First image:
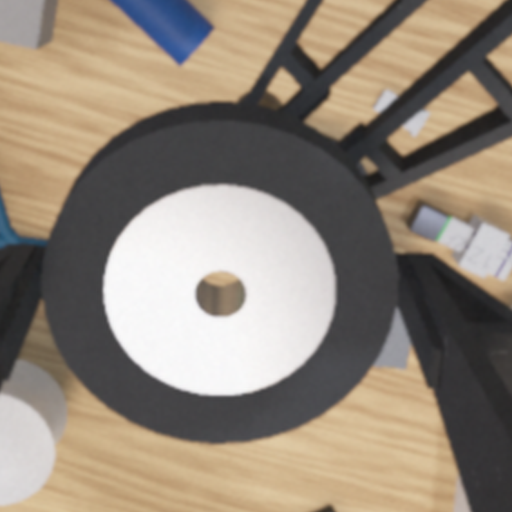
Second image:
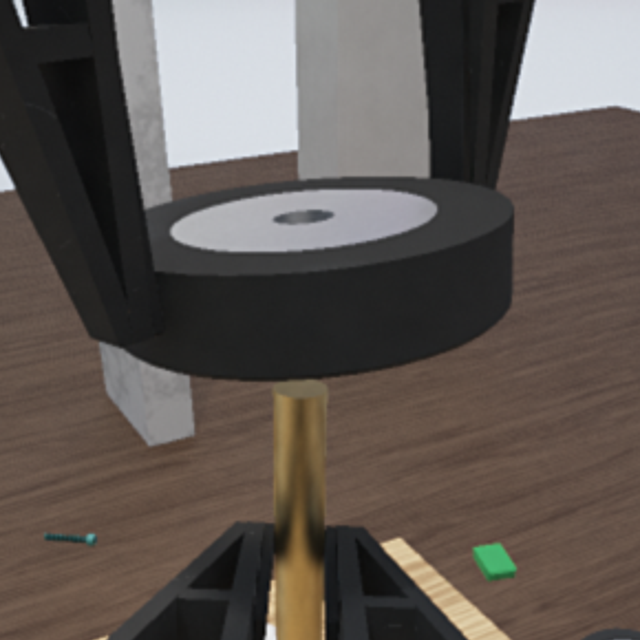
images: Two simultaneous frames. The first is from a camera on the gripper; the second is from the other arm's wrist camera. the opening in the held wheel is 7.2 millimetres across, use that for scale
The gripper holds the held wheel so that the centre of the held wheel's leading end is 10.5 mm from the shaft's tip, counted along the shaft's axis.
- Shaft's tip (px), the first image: [225, 250]
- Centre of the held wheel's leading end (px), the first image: [220, 262]
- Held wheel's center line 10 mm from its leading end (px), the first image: [220, 291]
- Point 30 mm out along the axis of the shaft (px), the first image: [206, 331]
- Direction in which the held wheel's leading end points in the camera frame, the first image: [-0.01, -0.40, 0.91]
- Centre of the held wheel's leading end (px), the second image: [311, 310]
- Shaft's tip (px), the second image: [300, 388]
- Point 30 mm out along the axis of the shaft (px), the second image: [301, 133]
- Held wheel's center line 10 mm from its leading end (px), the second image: [304, 224]
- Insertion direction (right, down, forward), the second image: [-0.02, 0.88, 0.47]
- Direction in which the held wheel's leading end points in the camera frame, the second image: [0.08, 0.87, 0.48]
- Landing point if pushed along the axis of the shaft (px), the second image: [310, 392]
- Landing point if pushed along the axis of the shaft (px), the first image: [226, 238]

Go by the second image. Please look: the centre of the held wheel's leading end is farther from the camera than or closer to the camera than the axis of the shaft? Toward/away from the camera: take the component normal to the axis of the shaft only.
Closer

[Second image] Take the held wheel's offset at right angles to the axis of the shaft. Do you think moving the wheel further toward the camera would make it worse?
Yes

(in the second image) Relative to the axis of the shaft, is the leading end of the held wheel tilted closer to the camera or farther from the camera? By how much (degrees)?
Farther, 1 degree

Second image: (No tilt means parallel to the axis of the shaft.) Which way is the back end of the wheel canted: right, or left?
It's canted left.

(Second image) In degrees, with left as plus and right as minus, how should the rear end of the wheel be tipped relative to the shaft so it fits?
-5°

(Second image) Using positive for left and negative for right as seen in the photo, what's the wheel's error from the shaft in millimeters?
-1.3 mm

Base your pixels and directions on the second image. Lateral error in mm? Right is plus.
1.3 mm
